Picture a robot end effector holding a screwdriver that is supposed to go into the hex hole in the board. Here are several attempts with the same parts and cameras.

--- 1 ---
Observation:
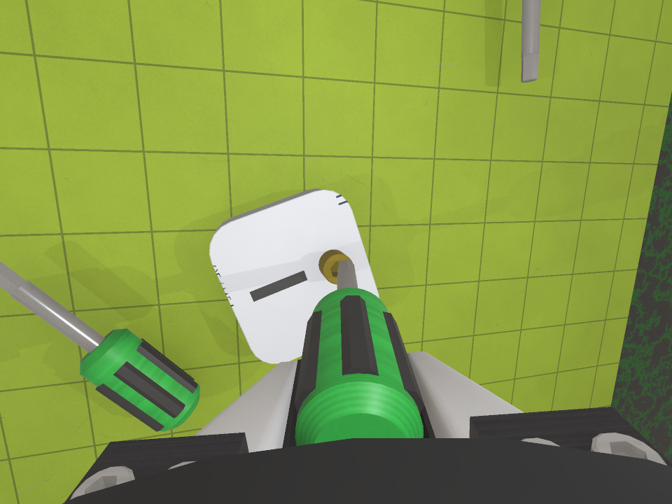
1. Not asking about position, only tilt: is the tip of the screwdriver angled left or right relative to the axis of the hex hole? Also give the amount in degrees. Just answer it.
15° right
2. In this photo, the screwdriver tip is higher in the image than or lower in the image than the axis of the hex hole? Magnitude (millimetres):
1.0 mm higher
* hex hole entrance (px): (338, 269)
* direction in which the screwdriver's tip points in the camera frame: [0.00, -0.29, 0.96]

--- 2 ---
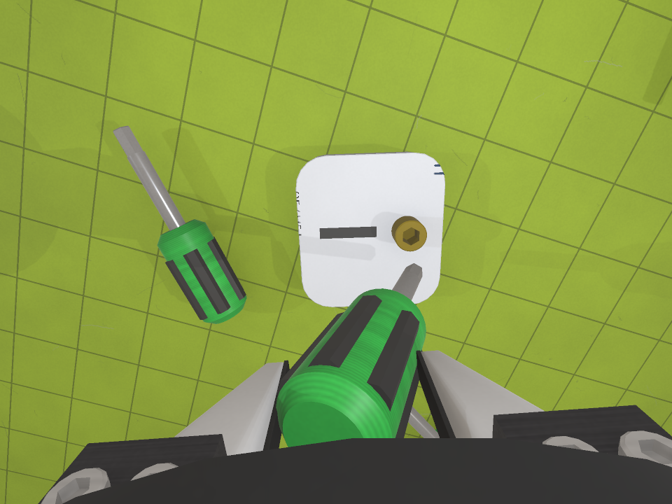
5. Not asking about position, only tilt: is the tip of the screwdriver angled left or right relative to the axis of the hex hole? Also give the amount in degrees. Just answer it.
22° right
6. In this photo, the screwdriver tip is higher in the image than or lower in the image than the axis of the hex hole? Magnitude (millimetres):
11.6 mm lower
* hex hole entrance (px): (411, 236)
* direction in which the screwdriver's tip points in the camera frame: [0.37, -0.27, 0.89]

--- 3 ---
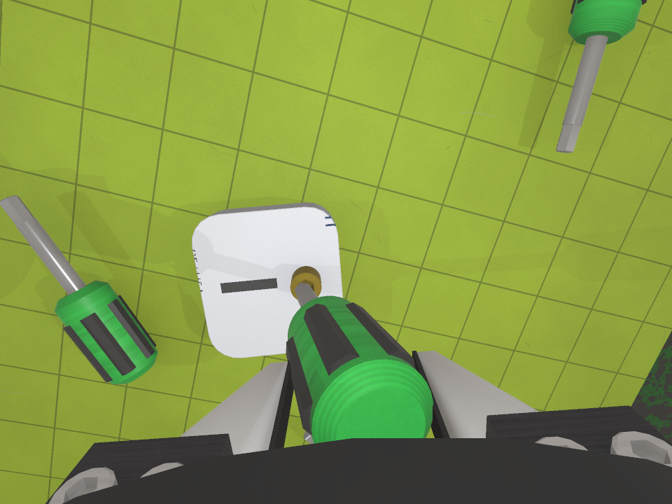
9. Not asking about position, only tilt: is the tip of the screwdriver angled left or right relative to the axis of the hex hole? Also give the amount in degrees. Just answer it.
9° left
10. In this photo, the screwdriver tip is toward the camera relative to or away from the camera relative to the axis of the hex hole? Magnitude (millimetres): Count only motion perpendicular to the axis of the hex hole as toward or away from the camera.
0.4 mm away
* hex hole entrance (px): (305, 287)
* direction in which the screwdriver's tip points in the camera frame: [-0.23, -0.15, 0.96]

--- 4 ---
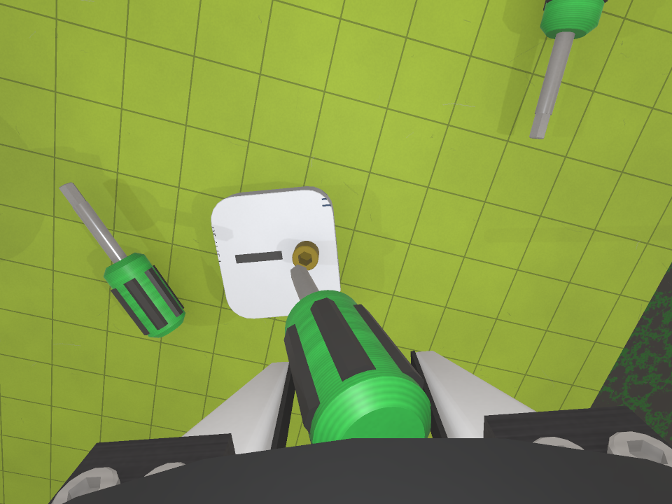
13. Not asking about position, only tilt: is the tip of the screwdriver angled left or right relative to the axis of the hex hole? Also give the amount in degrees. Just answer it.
14° left
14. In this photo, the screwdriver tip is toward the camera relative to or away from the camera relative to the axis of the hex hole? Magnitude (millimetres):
3.8 mm toward
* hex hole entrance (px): (305, 258)
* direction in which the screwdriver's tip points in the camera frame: [-0.25, -0.27, 0.93]

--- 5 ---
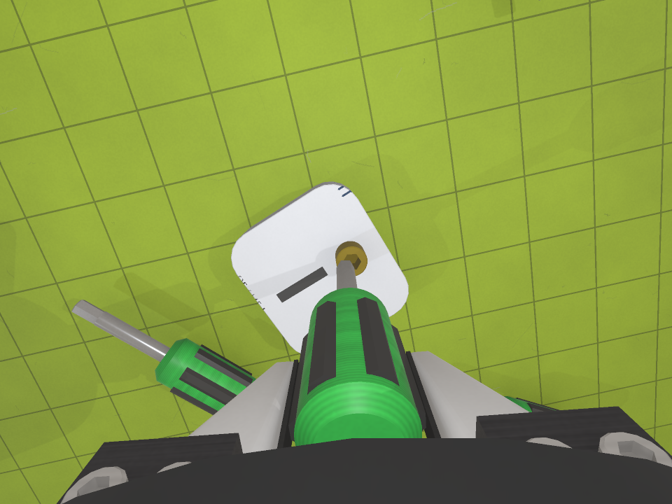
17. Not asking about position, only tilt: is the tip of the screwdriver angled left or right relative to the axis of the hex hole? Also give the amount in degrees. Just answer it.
3° right
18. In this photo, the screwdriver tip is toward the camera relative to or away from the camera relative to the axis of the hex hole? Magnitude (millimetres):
1.2 mm away
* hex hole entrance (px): (351, 262)
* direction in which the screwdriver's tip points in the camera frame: [0.00, -0.29, 0.96]

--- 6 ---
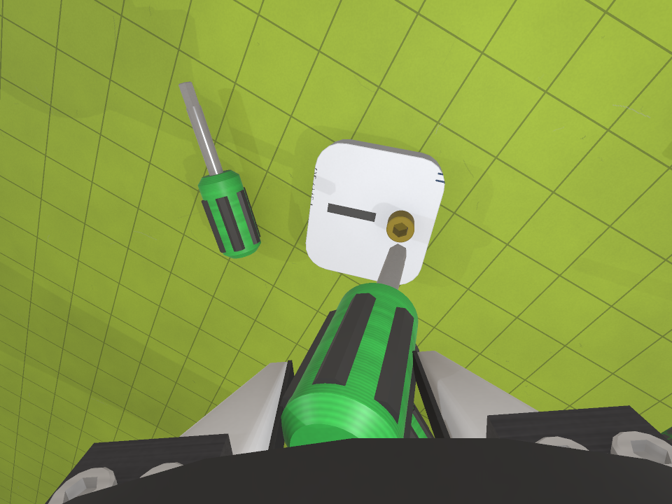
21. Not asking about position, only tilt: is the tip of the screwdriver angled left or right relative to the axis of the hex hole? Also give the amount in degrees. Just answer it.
5° right
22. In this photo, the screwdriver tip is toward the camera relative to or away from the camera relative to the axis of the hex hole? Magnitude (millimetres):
1.2 mm toward
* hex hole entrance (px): (400, 230)
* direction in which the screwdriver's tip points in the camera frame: [0.28, -0.39, 0.88]

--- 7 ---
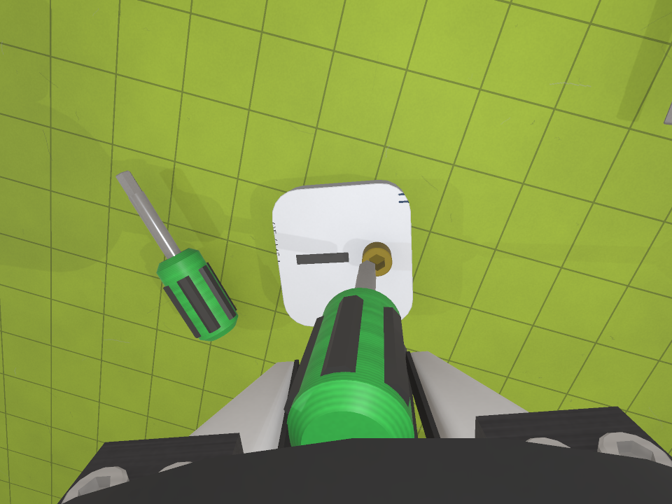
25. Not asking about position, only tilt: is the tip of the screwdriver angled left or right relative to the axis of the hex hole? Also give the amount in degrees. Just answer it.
1° right
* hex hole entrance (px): (377, 262)
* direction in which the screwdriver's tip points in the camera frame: [0.12, -0.29, 0.95]

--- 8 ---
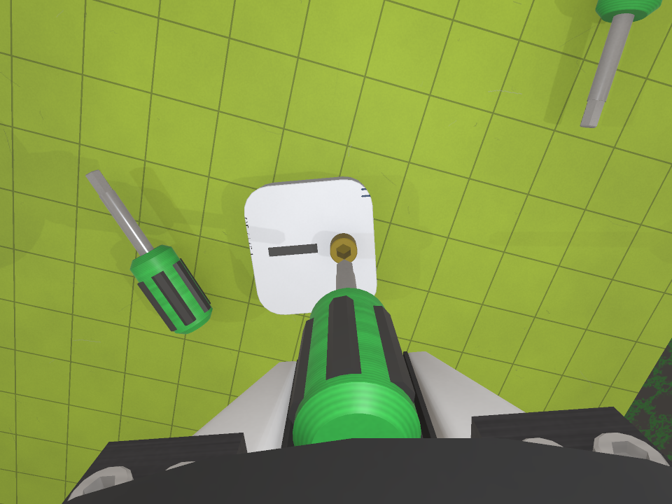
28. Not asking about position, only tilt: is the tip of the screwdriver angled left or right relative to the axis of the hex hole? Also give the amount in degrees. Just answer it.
0°
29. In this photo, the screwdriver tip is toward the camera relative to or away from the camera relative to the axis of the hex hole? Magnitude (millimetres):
0.0 mm
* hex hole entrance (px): (343, 251)
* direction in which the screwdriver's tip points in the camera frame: [0.00, -0.29, 0.96]
